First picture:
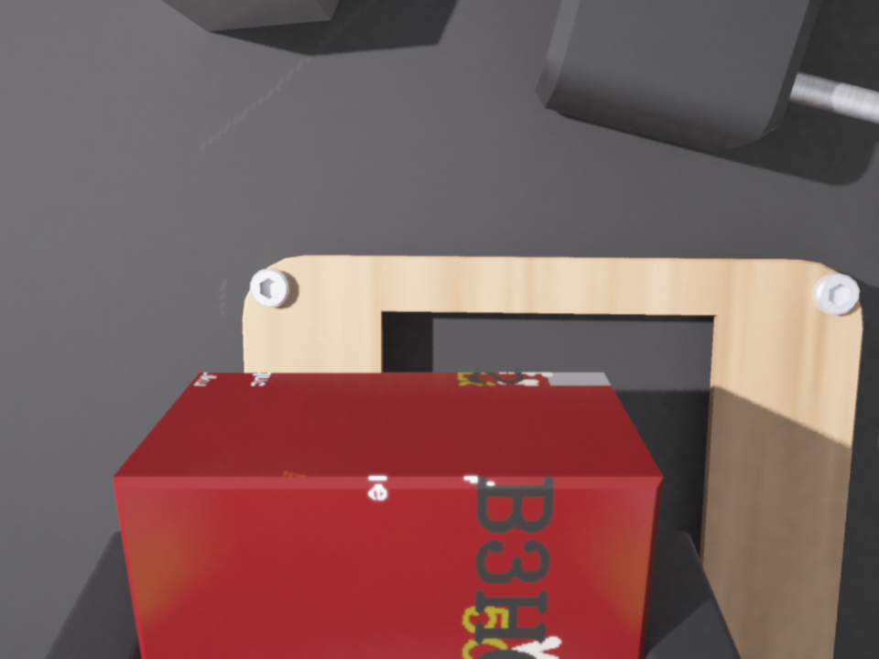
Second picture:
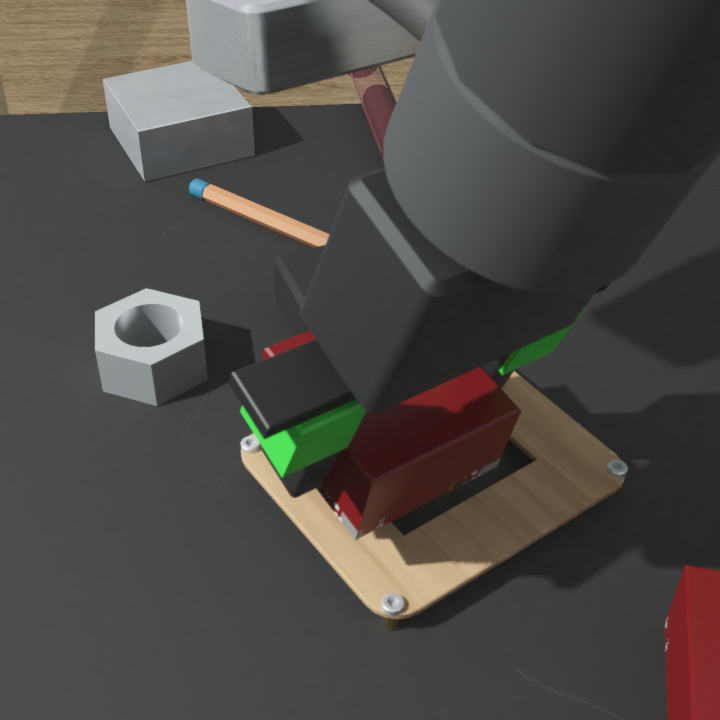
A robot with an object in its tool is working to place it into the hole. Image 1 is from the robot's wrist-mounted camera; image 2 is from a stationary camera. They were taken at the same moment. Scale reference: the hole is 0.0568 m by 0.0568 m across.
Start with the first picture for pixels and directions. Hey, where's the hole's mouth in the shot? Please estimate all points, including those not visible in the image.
(542, 473)
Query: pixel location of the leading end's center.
(404, 541)
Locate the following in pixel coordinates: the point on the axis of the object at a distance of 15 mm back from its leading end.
(399, 609)
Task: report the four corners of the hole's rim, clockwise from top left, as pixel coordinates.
(380, 310), (718, 315), (699, 630), (382, 618)
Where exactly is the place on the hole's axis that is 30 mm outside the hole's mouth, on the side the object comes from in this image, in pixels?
(560, 550)
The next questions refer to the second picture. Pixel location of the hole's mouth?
(419, 444)
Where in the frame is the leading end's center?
(375, 439)
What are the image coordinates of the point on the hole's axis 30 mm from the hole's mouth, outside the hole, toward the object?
(423, 379)
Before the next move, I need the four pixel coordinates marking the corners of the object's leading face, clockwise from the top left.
(258, 410), (393, 353), (492, 467), (355, 538)
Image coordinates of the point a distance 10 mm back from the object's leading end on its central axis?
(381, 419)
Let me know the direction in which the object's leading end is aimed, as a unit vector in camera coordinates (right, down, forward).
[-0.17, 0.66, 0.73]
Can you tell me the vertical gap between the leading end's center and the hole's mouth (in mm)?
19.4
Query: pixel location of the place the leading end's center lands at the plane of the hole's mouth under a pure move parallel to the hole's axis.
(374, 480)
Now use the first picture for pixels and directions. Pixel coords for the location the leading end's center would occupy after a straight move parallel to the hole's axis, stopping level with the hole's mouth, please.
(416, 494)
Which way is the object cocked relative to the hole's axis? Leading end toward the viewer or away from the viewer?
toward
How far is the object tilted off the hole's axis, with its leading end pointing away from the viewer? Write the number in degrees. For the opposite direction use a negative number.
-10
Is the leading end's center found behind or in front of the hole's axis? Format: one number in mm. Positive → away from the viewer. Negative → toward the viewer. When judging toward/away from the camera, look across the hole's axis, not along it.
4.4
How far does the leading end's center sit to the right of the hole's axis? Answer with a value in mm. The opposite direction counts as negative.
-22.2
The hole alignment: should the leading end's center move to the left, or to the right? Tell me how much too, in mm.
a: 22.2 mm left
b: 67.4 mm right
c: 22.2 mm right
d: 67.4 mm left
c
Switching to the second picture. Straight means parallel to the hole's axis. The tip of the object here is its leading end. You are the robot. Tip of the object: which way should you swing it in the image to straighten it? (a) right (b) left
a
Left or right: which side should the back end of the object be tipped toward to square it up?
Left
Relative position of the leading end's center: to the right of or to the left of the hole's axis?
left
